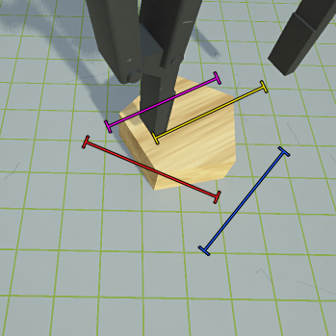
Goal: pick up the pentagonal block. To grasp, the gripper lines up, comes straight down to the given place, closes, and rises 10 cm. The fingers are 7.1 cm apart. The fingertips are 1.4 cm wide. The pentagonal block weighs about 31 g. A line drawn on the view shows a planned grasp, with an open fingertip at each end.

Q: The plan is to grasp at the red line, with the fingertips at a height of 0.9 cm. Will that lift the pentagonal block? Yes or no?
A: No
